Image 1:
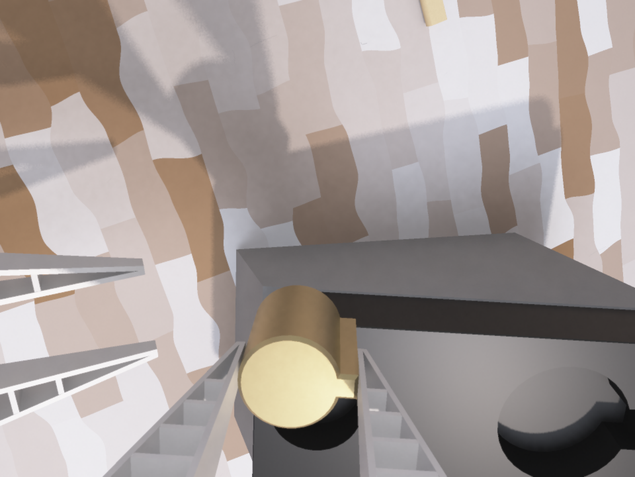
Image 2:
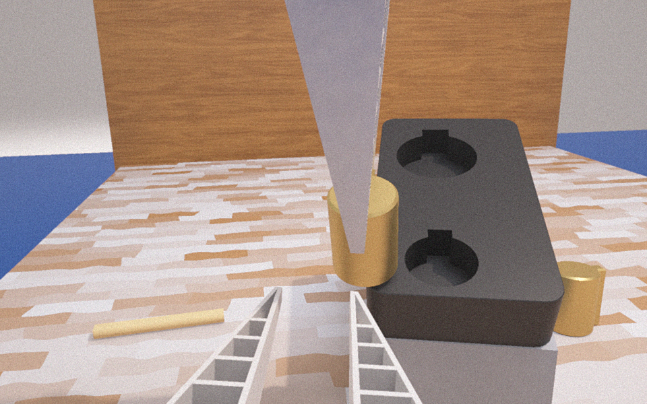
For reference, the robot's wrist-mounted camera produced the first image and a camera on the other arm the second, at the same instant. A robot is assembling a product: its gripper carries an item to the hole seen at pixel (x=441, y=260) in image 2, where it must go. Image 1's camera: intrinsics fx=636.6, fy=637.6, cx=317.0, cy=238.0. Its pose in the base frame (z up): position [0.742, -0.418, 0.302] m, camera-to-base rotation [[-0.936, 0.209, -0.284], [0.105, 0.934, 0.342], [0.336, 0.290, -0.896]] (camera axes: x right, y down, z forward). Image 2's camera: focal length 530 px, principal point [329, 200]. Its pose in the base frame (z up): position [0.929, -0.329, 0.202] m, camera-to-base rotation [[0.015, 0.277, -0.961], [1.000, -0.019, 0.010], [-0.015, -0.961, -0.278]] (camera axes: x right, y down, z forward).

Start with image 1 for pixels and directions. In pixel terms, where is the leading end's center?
[298, 324]
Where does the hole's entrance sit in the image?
[315, 410]
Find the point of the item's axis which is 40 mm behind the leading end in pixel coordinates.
[289, 379]
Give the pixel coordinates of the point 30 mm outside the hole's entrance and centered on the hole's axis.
[312, 458]
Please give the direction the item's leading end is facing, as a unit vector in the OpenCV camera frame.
[0.03, -0.29, 0.96]
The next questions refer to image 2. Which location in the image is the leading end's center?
[365, 264]
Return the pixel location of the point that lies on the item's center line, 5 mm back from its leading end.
[364, 257]
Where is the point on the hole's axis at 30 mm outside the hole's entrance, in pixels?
[445, 212]
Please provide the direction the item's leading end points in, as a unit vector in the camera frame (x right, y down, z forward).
[0.07, 0.79, 0.61]
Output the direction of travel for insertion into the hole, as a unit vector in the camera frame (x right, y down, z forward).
[0.07, 0.79, 0.61]
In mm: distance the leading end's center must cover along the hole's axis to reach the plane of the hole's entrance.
2 mm
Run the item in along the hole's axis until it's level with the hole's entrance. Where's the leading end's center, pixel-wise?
[365, 268]
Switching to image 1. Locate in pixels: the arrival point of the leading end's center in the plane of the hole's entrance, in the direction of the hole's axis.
[298, 321]
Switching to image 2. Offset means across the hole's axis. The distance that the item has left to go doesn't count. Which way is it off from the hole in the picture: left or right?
Left
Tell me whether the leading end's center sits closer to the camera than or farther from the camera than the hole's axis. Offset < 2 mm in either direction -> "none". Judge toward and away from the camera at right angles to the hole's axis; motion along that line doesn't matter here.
Closer
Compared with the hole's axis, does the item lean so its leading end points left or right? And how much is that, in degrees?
0 deg
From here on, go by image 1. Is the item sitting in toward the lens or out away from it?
in
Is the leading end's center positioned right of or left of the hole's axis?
Left
